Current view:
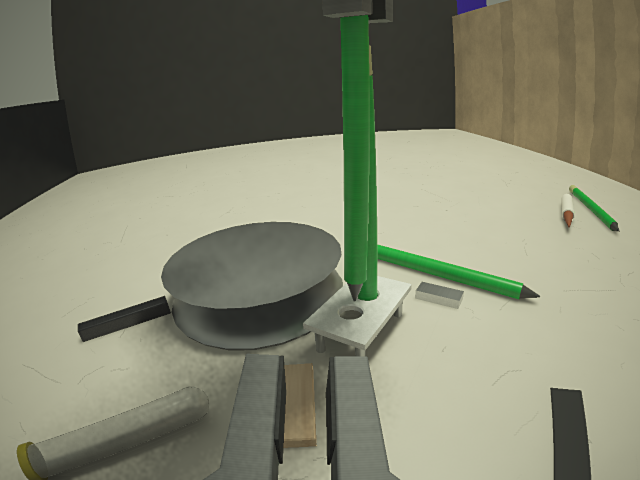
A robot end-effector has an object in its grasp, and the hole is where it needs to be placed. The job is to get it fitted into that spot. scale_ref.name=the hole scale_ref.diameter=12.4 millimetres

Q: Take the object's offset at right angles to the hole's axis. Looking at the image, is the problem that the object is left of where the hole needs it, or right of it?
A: It's right of it.
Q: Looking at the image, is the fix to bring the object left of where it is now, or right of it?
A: The fix is to bring it left.
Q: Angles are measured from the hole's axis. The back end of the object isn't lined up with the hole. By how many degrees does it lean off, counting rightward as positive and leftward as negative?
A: +2°
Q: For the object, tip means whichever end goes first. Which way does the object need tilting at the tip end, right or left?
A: Right
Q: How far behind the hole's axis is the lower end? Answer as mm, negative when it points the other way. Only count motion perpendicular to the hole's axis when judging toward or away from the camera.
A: 0
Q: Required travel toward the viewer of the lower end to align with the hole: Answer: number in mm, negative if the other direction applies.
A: 0
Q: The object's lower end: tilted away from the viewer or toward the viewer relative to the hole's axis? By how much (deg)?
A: 1° away
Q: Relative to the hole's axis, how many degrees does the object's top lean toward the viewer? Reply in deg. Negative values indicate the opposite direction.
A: +1
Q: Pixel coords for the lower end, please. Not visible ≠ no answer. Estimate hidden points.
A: [354, 300]
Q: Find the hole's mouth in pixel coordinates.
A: [350, 311]
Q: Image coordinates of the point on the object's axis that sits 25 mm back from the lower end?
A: [355, 257]
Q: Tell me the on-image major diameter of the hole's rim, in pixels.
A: 24
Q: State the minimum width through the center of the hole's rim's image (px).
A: 14
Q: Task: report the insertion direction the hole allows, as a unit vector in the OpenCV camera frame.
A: [0.07, 0.91, 0.41]
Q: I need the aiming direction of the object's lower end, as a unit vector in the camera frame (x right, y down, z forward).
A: [0.03, 0.90, 0.43]
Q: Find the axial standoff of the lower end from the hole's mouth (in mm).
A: 6
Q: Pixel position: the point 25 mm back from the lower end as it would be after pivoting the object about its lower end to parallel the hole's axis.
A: [353, 257]
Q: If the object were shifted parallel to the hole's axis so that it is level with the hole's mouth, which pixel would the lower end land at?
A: [354, 311]
